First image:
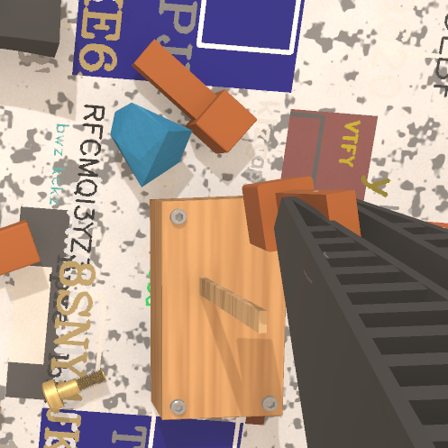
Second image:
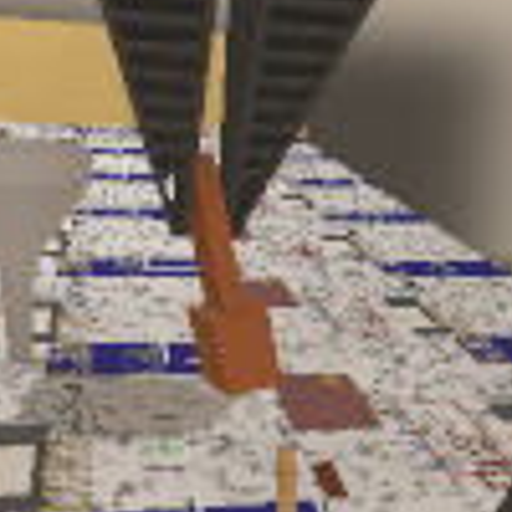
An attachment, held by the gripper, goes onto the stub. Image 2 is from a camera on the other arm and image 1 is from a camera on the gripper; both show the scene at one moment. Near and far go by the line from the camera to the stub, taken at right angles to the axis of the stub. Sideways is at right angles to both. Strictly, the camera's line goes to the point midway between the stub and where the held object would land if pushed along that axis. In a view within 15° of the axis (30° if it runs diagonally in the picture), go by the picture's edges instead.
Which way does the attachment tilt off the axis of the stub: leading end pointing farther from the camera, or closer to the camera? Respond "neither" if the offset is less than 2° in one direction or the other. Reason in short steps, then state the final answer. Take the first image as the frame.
Leading end at [269, 211]
30 mm back along its center line: [310, 218]
If it were straight, that would be at [341, 222]
The difference has a component of 28.0 px closer to the camera
At about 4.81 px/mm, that's 28.0 / 4.81 = 5.8 mm
Its tail end leans asin(5.8 / 30) = 11° that way, so its leading end points farther from the camera
Answer: Farther
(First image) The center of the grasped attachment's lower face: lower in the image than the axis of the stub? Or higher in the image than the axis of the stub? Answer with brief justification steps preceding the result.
Leading end at [269, 211], stub at [263, 322]
Gap along the axis ≈ 3.5 mm
Pushed straight on, it lands at [263, 210]
Its miss has a component of 104.6 px up in the image
Scale that way ≈ 3.75 px/mm
Offset = 104.6 / 3.75 = 27.9 mm
Answer: Higher
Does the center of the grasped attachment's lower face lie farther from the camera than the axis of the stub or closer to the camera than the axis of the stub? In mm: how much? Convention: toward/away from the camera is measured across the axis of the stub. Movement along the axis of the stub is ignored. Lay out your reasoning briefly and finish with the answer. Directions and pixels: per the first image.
The first image: leading end at [269, 211], stub at [263, 322]
The second image: leading end at [242, 381], stub at [287, 449]
Let g be the gap along the axis, d the offset away from the first image's camera, and s the offset downward in the first image
s ≈ -27.9 mm
In the first image it looks -13.2 mm out along the axis: 0.49 g + 0.86 d + 0.15 s = -13.2
In the second image it looks 13.9 mm out along the axis: 0.93 g - 0.04 d - 0.36 s = 13.9
Solving: g = 3.6 mm, d = -12.5 mm
Answer: 12.5 mm closer
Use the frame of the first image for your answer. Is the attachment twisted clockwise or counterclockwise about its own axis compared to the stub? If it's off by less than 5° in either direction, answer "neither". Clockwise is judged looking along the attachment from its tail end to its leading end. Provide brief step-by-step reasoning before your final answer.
Across its leading end, its midline runs from [265, 181] to [273, 241]
Matched to the stub, that would run from [269, 180] to [269, 241]
So it's rolled about 8° counterclockwise
Answer: Counterclockwise
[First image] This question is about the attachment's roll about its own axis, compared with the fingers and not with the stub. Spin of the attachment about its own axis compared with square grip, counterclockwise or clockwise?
Counterclockwise
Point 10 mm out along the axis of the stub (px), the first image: [281, 333]
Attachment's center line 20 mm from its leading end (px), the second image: [222, 288]
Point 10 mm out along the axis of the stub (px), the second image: [287, 398]
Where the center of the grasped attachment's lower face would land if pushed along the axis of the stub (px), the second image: [242, 397]
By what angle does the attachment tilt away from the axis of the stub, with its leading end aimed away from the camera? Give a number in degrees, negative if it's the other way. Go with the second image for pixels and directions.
1
